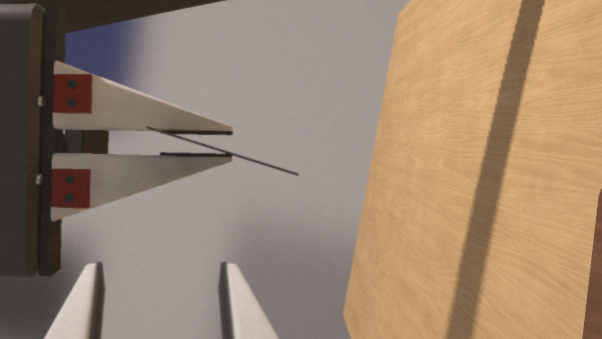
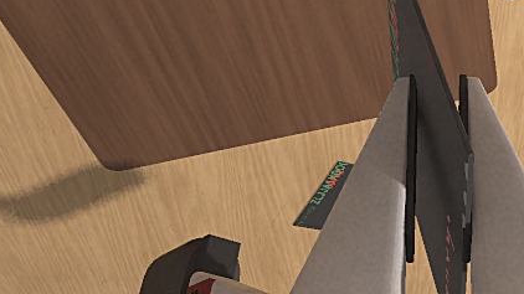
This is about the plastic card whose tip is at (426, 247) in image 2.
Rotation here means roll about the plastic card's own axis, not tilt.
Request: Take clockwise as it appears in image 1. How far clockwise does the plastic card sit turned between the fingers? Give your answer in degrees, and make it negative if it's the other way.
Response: 16

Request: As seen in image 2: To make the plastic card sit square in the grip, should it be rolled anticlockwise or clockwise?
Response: clockwise

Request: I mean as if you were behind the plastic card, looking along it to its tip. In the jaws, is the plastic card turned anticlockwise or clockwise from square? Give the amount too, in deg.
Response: 16° anticlockwise

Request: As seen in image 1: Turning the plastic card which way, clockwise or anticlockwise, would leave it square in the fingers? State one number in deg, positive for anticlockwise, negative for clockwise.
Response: 16
